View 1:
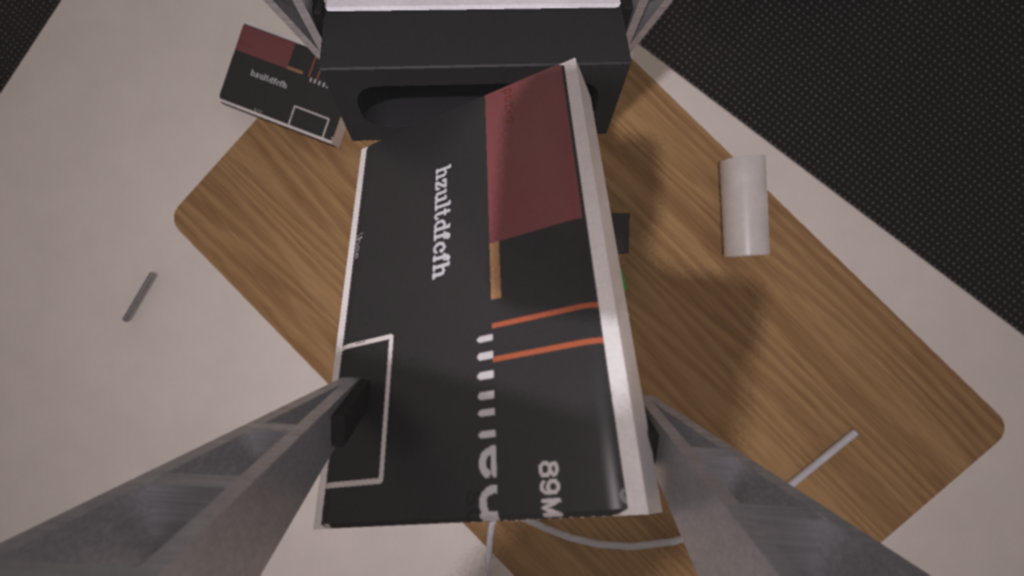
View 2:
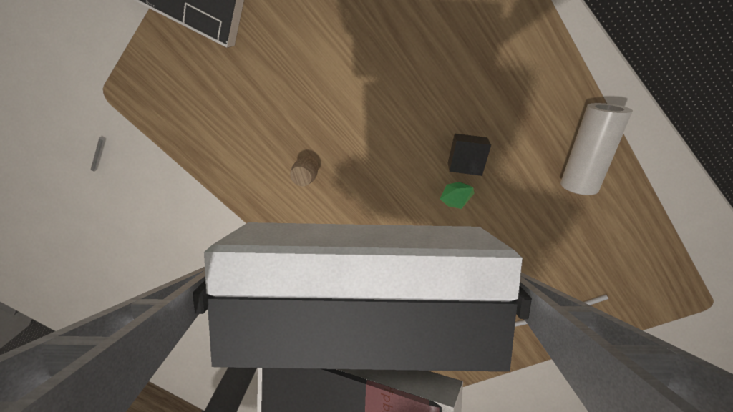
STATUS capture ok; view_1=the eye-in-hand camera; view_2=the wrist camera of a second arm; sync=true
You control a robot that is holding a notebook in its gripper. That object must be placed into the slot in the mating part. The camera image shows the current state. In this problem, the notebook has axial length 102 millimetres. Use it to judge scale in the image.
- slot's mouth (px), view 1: x=479, y=105
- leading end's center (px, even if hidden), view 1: x=468, y=125
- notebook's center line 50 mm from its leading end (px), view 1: x=469, y=279
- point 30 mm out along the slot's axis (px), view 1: x=484, y=194
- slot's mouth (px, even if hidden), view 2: x=361, y=339
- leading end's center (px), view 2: x=350, y=360
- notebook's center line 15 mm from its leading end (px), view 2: x=349, y=404
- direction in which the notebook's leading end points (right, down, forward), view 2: [0.04, -1.00, -0.06]
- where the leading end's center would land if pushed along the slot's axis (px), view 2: x=350, y=340
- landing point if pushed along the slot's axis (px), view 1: x=467, y=105

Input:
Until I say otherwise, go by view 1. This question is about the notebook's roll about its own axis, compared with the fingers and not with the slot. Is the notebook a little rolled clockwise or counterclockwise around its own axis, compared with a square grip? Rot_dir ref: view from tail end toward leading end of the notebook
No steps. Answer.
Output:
counterclockwise

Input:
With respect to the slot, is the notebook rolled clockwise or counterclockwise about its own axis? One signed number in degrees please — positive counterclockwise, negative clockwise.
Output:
+27

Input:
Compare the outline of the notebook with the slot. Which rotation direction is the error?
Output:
Counterclockwise

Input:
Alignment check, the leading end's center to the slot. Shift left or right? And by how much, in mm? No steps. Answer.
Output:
right, 3.5 mm

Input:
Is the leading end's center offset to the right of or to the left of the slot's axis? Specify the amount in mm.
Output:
left, 3.5 mm

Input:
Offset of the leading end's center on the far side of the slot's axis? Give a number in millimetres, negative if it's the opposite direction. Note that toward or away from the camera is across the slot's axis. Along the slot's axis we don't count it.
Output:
-0.3

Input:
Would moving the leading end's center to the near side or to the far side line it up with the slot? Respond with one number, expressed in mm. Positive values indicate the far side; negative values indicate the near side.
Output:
+0.3

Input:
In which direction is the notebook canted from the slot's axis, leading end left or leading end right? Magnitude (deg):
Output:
right, 1 deg

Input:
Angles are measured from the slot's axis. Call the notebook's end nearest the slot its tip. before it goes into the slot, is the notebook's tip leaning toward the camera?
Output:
no

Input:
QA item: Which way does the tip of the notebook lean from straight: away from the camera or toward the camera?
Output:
The tip leans 7° away from the camera.

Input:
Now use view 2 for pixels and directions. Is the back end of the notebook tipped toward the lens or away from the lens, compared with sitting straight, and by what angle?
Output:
Toward the lens, 6°

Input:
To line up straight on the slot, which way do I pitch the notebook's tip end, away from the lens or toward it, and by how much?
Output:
Toward the lens, 6°
